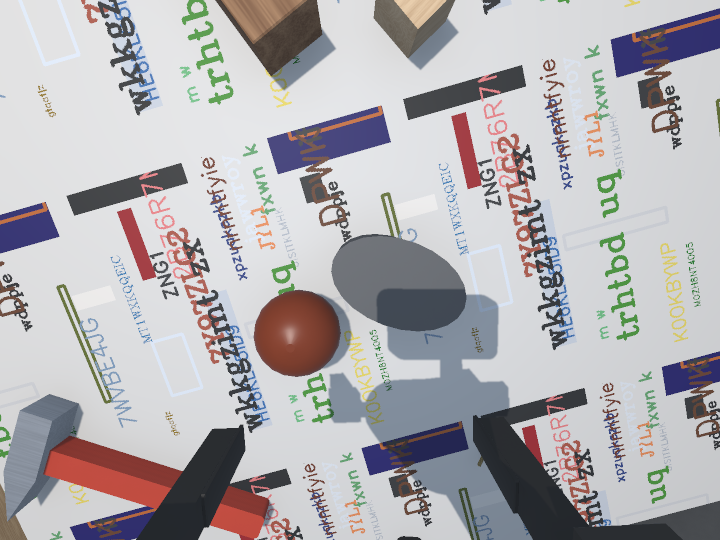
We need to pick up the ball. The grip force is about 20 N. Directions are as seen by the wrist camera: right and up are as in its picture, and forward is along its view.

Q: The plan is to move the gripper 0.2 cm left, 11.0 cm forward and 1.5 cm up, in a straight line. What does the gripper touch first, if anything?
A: The ball
